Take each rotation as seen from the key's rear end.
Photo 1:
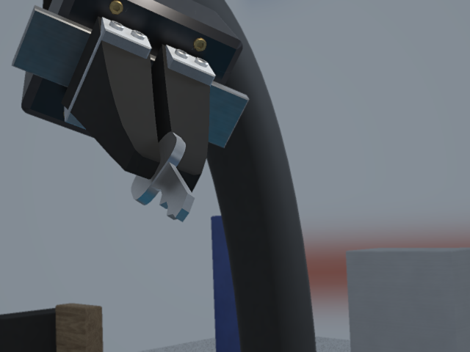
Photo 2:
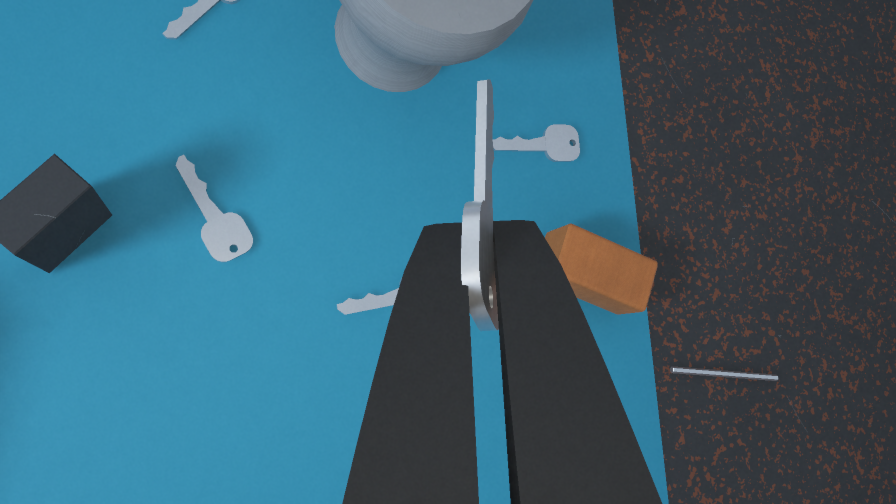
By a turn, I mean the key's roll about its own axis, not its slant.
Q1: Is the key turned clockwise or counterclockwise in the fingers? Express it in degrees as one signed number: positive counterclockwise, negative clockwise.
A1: 12

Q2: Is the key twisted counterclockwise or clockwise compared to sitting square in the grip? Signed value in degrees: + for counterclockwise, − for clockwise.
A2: 12
